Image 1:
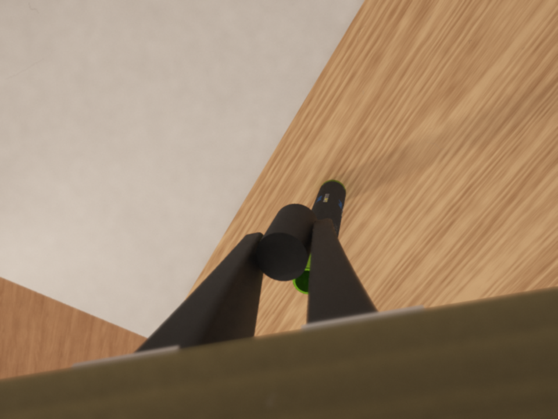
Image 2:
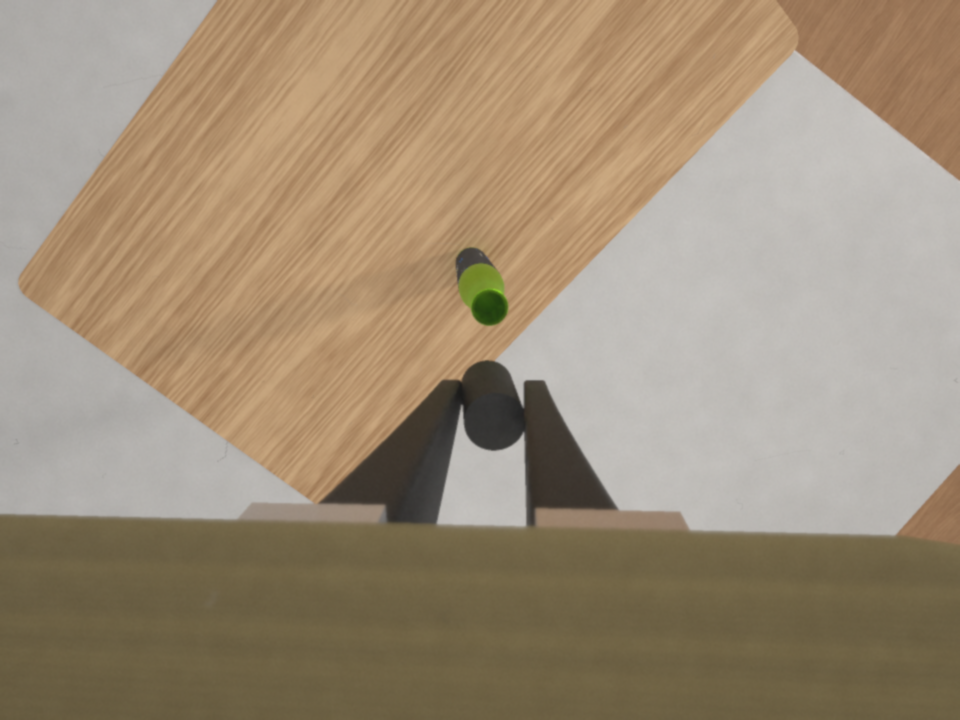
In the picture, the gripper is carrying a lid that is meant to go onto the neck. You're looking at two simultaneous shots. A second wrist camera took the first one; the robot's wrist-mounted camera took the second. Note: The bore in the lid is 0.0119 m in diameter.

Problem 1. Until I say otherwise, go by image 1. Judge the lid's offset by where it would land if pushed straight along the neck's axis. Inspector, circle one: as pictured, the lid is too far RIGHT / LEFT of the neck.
Left
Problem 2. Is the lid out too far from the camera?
No
